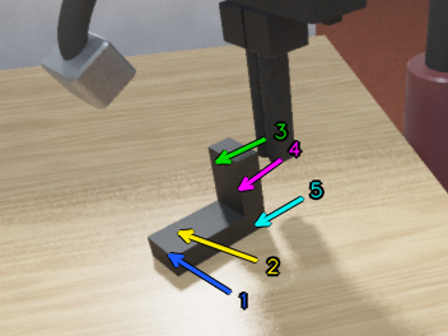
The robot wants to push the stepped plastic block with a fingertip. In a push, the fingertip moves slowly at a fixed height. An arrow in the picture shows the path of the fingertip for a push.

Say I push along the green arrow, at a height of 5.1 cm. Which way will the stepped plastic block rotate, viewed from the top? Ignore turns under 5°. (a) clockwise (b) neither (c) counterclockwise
c
